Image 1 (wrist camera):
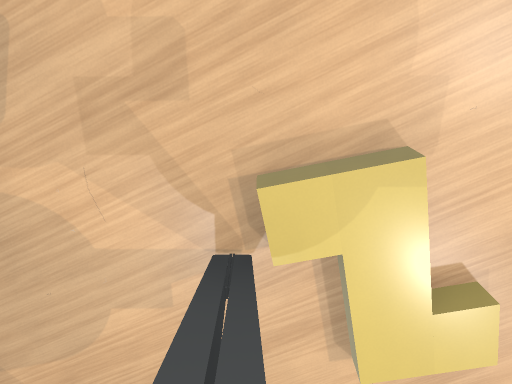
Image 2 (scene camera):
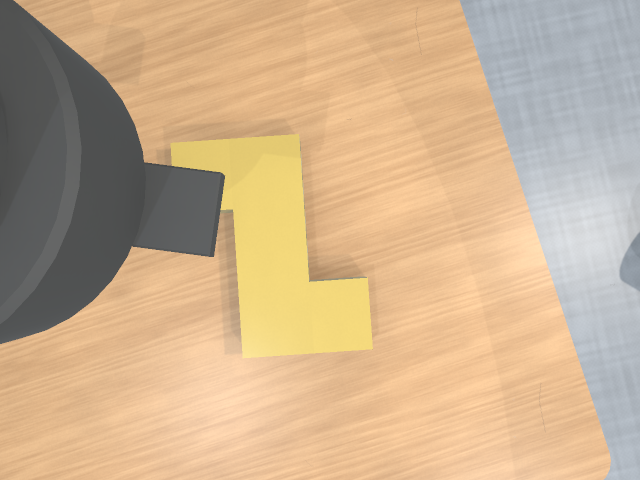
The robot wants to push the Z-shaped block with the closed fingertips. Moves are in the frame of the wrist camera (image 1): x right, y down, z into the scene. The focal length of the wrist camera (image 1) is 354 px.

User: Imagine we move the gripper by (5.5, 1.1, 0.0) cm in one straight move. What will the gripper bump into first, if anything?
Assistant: The Z-shaped block

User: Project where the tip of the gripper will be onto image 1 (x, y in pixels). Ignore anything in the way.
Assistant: (375, 287)
